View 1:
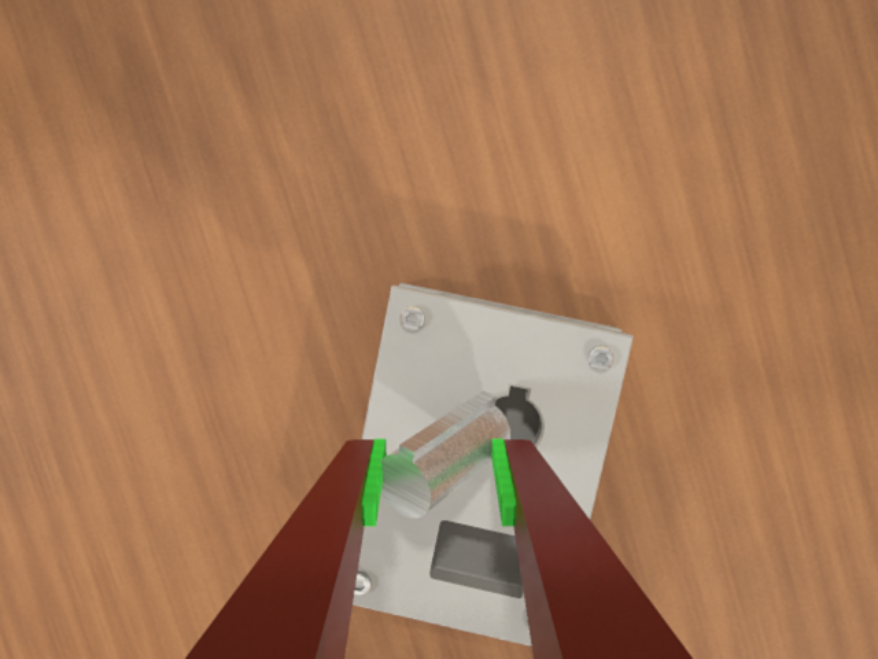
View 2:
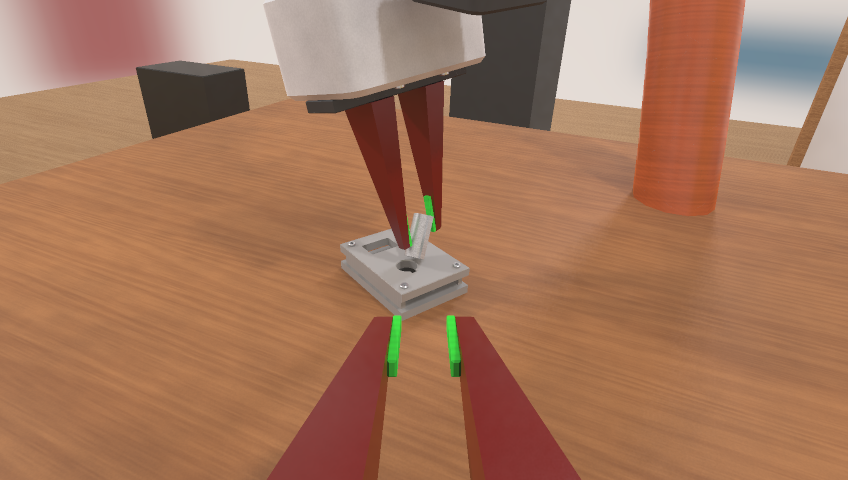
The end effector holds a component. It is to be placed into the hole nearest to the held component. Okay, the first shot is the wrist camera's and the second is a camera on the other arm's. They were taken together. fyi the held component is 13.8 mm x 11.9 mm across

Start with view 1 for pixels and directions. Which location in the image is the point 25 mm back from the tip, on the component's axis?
(406,483)
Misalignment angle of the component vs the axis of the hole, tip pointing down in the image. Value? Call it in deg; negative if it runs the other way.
-12
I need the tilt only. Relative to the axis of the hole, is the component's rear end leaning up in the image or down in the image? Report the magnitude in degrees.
down, 12 deg
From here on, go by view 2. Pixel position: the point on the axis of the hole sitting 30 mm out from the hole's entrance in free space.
(407,220)
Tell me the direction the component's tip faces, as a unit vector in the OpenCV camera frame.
[-0.22, 0.97, -0.08]
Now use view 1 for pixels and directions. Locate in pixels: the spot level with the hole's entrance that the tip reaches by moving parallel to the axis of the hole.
(484,423)
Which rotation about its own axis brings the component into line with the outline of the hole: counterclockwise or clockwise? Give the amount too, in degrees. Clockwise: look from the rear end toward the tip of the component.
counterclockwise, 1 deg
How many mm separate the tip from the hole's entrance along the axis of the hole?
3 mm
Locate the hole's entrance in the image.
(511,426)
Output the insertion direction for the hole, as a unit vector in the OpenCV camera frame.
[0.07, -0.10, 0.99]
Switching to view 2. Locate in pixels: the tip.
(413,257)
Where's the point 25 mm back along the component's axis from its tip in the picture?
(422,217)
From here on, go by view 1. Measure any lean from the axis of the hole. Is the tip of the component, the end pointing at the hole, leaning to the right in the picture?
Yes
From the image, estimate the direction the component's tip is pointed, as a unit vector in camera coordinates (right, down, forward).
[0.59, -0.28, 0.76]
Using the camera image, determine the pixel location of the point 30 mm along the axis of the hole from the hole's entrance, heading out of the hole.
(516,470)
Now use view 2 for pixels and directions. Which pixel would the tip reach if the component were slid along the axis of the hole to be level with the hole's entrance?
(413,262)
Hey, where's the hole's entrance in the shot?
(406,265)
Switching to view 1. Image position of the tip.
(484,427)
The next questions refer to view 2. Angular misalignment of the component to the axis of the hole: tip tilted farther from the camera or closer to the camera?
closer
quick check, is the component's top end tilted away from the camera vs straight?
yes
